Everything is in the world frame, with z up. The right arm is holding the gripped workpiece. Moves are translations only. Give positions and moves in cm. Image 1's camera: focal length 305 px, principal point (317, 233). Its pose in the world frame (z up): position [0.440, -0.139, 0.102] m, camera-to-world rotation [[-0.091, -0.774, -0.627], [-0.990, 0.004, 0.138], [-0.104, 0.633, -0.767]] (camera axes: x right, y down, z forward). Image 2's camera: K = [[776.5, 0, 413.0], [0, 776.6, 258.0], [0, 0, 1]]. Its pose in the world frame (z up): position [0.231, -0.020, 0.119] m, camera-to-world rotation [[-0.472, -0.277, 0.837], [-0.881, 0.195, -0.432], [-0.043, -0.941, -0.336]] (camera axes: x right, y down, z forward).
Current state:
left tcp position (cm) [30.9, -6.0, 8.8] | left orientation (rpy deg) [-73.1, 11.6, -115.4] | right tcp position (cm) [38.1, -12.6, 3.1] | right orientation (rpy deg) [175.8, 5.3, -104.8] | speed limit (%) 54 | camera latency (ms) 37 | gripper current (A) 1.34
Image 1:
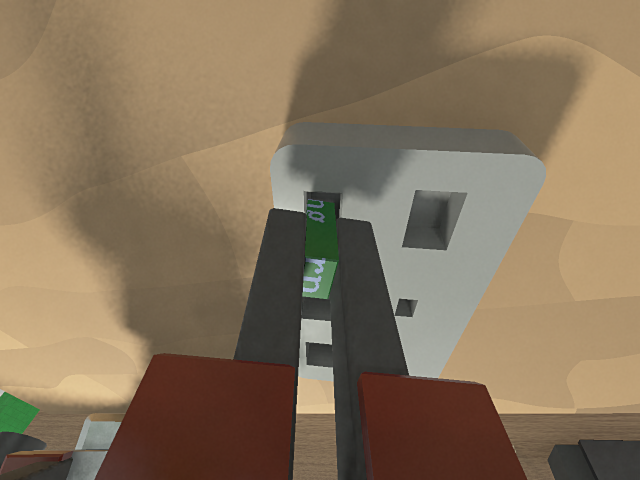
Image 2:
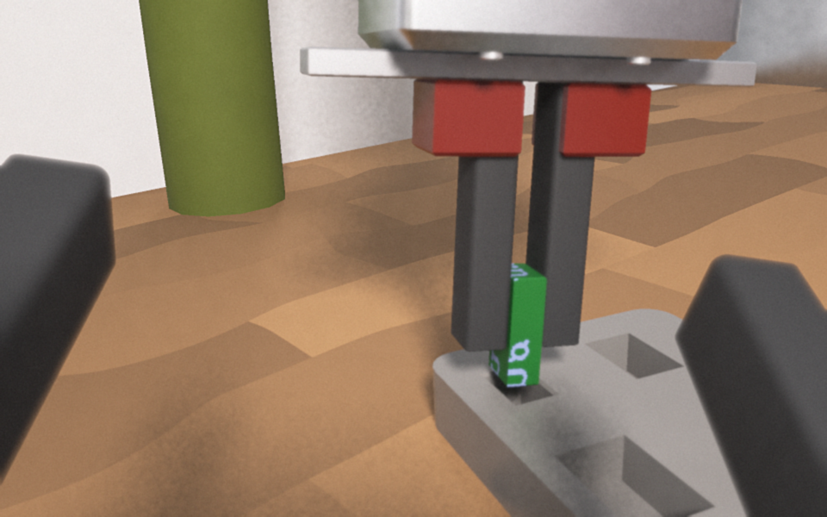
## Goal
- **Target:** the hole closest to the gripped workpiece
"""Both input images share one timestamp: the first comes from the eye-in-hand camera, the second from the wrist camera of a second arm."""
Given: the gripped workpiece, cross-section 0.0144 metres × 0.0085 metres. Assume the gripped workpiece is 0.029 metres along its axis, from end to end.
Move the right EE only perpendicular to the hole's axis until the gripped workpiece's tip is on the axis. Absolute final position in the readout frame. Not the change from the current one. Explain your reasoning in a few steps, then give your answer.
Now at [38.1, -12.6, 3.1]
Move by [0.0, -0.2, 0.0]
x: 38.1 + 0.0 = 38.1
y: -12.6 - 0.2 = -12.8
z: 3.1 + 0.0 = 3.1
So: [38.1, -12.8, 3.1]

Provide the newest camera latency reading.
37 ms
